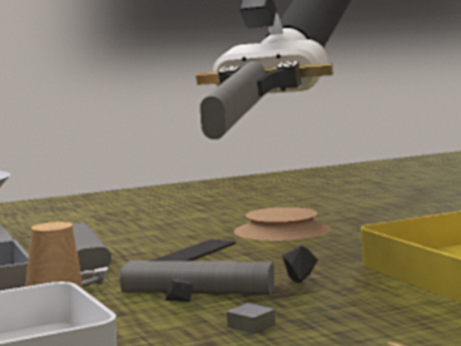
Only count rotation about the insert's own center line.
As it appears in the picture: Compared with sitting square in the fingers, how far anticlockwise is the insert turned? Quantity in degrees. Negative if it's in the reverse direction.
-5
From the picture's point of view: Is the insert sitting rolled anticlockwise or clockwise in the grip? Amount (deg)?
5 degrees clockwise
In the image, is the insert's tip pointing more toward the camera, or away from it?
toward
